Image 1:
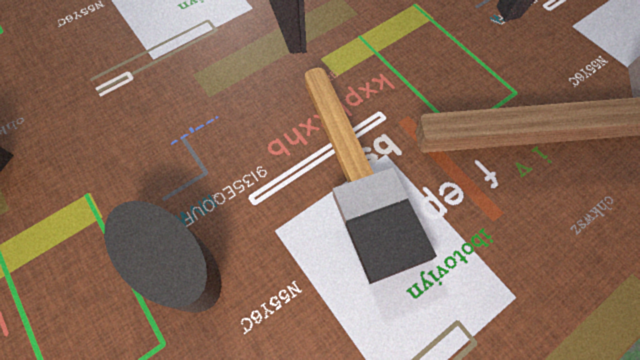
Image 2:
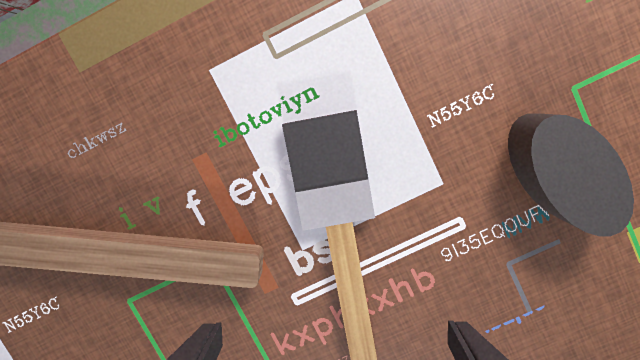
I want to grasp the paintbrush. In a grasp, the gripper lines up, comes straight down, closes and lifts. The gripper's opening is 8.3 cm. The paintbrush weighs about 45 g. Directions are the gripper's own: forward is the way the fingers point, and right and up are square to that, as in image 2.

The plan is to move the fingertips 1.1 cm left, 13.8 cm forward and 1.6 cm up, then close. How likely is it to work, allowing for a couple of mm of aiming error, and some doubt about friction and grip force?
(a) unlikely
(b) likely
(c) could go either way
c

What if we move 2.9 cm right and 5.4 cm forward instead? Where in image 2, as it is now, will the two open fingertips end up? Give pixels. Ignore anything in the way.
(306, 278) and (479, 276)

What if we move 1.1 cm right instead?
(251, 333) and (476, 331)

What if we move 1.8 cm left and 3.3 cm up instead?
(168, 249) and (399, 247)

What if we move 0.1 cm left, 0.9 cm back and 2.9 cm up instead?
(209, 268) and (453, 265)
